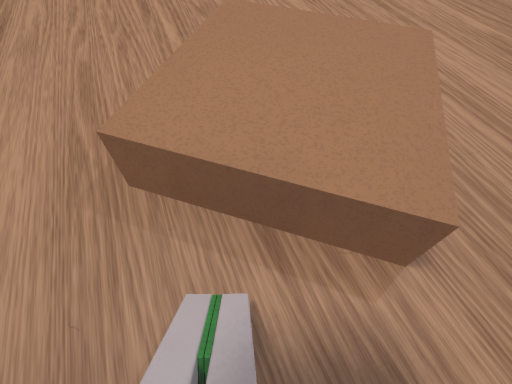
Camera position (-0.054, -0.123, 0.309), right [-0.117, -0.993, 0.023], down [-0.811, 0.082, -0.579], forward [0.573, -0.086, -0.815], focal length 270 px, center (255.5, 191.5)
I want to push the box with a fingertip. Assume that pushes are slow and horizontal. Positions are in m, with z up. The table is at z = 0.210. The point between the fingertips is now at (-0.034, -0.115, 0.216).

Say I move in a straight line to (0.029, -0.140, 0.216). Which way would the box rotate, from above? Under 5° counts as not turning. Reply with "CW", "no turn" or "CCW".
no turn

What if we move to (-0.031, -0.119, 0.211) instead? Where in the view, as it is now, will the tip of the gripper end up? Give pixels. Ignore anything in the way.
(232, 303)

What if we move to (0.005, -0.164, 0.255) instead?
(365, 126)
